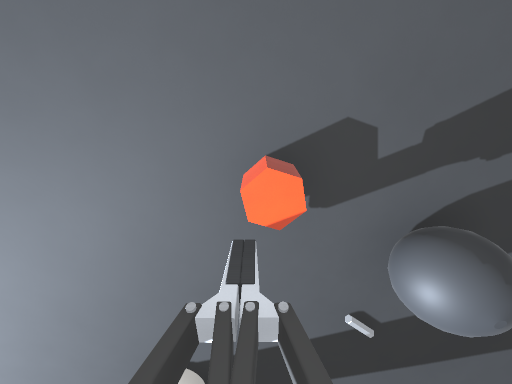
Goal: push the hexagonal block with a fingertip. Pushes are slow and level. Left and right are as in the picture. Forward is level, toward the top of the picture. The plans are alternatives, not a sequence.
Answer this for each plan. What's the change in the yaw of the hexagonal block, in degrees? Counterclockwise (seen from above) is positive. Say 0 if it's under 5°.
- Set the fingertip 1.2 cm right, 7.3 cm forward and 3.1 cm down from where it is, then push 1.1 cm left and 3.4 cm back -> 50
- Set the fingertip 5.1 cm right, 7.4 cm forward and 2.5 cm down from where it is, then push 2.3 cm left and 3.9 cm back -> -35
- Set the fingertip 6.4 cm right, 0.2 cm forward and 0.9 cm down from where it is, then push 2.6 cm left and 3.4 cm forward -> 26
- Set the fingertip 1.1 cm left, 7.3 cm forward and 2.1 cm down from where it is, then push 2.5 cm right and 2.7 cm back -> 0
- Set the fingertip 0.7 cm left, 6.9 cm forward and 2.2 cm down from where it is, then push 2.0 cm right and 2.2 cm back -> 0
